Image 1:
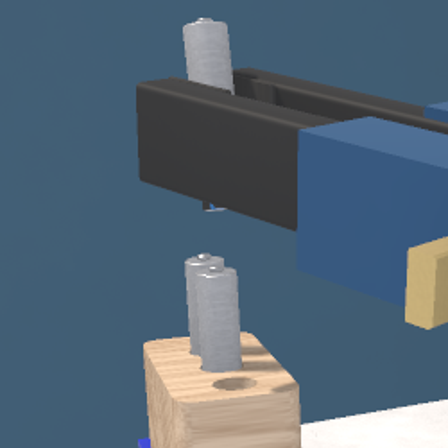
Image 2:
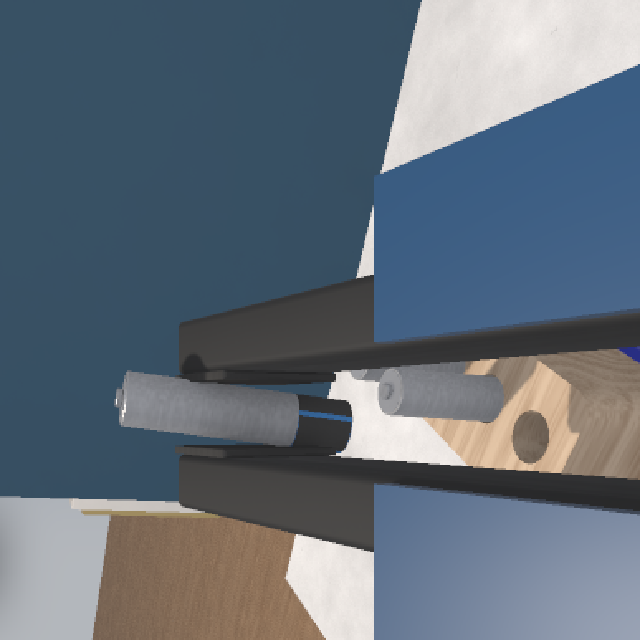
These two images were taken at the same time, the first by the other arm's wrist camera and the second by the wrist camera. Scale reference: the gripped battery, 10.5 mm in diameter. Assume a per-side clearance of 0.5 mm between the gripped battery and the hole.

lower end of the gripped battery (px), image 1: (224, 209)
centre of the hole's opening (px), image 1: (234, 383)
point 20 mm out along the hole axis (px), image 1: (230, 306)
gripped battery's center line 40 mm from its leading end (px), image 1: (206, 41)
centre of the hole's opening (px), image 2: (530, 437)
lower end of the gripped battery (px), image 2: (344, 427)
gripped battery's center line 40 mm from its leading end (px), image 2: (143, 400)
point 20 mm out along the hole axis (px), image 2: (449, 432)
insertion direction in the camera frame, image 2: [0.96, 0.06, 0.29]
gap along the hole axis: 44.2 mm
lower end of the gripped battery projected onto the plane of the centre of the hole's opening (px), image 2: (531, 438)
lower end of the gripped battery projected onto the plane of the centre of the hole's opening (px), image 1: (234, 384)
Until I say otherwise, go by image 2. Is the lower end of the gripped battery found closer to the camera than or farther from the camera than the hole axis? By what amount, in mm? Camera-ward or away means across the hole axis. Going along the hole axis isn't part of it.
closer, 0.3 mm
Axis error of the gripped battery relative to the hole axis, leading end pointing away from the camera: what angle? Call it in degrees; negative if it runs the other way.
-9.5
